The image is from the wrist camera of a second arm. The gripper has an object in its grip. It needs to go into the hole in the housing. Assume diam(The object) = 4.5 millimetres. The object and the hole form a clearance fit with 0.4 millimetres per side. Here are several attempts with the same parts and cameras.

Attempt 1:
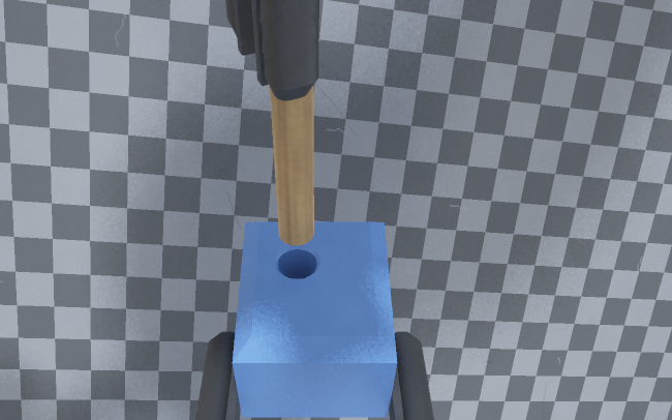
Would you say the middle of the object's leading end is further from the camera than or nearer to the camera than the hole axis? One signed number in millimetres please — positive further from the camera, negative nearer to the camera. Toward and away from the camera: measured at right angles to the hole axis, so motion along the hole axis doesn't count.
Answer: 0.0
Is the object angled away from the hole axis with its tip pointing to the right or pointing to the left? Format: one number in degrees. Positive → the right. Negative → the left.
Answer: 0
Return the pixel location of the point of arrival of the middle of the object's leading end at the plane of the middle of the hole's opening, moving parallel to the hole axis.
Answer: (297, 261)
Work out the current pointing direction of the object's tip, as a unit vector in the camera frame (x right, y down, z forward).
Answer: [0.00, 0.61, 0.79]

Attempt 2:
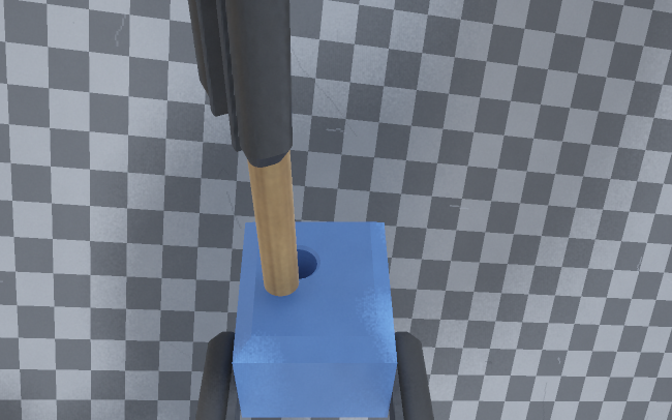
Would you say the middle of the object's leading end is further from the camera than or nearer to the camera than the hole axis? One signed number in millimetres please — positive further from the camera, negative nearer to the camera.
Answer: -4.7
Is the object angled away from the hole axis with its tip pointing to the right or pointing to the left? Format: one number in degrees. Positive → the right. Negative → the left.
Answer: +2
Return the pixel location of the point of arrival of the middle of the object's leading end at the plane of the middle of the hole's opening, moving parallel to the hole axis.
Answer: (281, 289)
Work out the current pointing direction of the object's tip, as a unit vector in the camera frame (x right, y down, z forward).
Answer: [0.03, 0.63, 0.78]

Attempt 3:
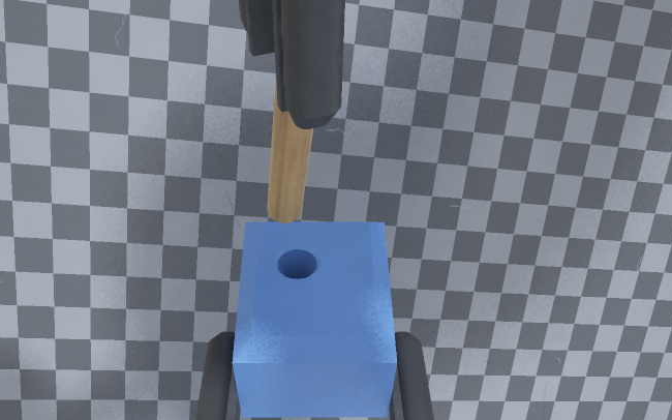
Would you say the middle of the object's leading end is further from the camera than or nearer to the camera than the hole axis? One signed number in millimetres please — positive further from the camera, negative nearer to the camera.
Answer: +3.9
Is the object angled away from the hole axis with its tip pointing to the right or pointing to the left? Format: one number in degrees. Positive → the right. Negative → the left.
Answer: -5
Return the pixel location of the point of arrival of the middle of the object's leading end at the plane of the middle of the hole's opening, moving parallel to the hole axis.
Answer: (285, 241)
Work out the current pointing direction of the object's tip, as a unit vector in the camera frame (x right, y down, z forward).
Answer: [-0.10, 0.47, 0.88]

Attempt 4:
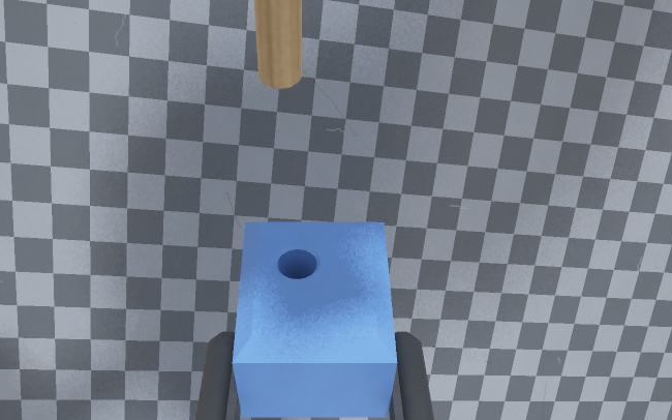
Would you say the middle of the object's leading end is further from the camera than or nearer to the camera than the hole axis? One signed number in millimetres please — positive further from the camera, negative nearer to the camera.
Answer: +2.4
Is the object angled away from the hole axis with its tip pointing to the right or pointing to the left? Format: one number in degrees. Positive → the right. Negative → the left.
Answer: -1
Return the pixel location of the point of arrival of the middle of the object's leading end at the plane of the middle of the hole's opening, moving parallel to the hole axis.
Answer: (288, 249)
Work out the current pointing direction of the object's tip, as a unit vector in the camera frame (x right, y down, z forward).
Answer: [-0.02, 0.57, 0.82]

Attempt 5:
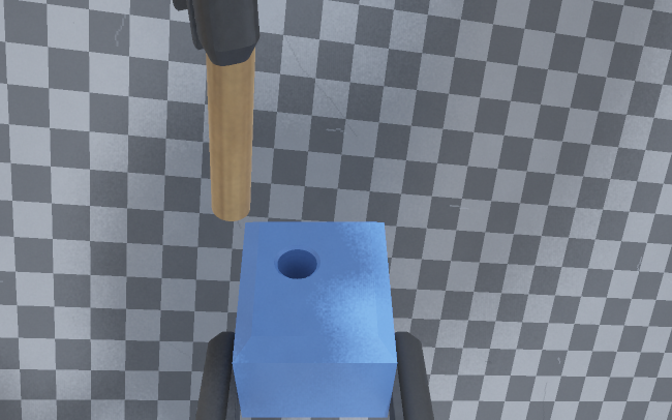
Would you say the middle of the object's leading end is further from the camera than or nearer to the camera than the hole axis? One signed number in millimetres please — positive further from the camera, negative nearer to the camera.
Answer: -1.3
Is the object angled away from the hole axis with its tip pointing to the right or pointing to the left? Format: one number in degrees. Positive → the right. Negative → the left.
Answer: -6
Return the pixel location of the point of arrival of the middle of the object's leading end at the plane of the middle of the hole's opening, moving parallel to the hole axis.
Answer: (239, 273)
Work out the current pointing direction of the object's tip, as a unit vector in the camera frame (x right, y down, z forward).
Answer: [-0.10, 0.56, 0.82]

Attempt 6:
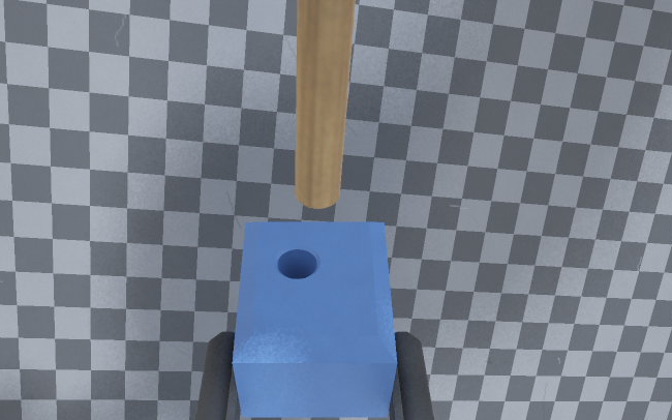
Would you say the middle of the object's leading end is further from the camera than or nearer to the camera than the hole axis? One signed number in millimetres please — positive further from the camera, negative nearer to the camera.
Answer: -9.6
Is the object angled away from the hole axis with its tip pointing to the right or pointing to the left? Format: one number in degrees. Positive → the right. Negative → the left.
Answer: -2
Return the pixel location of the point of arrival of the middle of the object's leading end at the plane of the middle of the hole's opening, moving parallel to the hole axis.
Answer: (316, 318)
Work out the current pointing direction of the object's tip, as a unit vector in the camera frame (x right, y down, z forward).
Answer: [-0.03, 0.64, 0.76]
